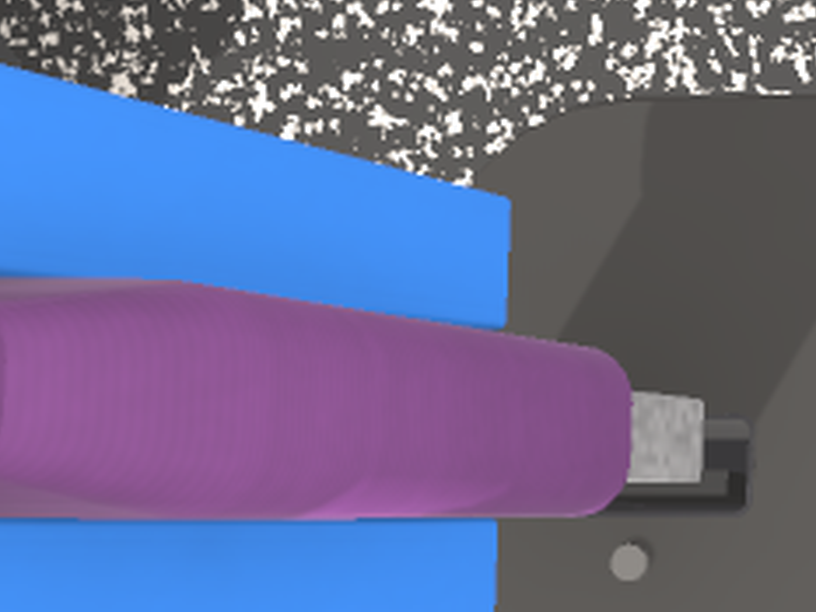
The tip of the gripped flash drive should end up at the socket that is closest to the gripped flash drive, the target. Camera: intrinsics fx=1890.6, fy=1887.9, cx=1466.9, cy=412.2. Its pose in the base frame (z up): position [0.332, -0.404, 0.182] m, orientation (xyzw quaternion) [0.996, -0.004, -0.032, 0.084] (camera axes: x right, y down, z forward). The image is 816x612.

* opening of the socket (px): (636, 465)
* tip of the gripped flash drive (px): (596, 439)
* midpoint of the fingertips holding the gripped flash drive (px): (378, 424)
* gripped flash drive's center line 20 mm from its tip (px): (355, 422)
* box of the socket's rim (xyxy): [524, 419, 750, 512]
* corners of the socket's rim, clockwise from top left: (529, 420), (750, 419), (746, 512), (524, 512)
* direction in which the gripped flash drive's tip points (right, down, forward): [0.07, 0.05, 1.00]
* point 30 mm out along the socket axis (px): (255, 409)
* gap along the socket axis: 2.5 mm
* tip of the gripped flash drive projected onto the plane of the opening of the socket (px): (619, 443)
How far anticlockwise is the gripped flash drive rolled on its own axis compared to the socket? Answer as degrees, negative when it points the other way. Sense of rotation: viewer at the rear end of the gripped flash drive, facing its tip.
-1
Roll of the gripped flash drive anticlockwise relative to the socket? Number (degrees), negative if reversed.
-1
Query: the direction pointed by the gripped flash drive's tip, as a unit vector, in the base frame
[0.00, -0.22, -0.98]
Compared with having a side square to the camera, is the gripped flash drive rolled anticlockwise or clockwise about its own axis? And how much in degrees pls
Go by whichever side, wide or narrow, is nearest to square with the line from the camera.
3° anticlockwise
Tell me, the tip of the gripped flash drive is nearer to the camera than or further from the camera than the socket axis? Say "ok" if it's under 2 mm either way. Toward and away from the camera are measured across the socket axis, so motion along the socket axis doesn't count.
ok
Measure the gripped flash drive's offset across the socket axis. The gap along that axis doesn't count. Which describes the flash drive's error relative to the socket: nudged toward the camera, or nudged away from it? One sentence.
It's nudged away from the camera.
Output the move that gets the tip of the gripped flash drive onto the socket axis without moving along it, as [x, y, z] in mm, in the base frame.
[1.0, -1.2, 0.3]
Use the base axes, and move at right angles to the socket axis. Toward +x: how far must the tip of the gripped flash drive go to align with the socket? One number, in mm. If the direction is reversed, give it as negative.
1.0
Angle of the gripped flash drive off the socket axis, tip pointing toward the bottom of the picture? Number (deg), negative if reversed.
-3
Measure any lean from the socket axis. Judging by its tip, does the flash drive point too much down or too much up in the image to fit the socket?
up
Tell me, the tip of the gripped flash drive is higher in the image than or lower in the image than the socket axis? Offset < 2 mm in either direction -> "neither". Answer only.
neither
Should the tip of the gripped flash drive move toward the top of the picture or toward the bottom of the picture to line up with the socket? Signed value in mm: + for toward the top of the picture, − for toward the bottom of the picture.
-1.1
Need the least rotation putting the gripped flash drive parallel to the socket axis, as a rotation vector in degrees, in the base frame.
[-3, 0, 0]
